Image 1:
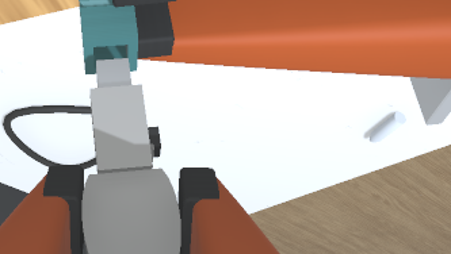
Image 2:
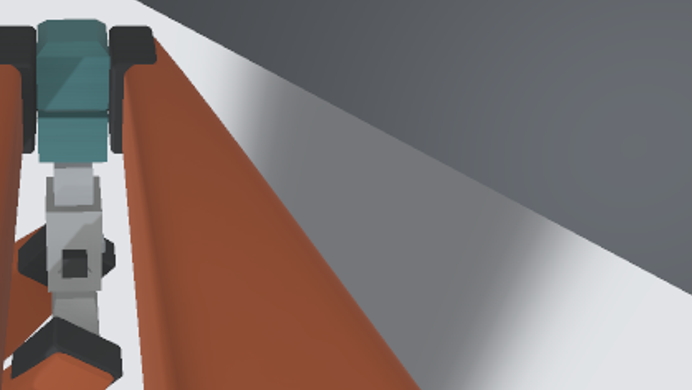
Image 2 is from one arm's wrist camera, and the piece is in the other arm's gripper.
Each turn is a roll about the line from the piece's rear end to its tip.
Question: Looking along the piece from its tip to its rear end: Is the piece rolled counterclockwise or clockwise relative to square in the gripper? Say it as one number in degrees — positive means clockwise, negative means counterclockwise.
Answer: -1
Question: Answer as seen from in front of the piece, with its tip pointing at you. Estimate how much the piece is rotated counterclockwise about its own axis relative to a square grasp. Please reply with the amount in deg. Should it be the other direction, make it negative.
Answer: 1
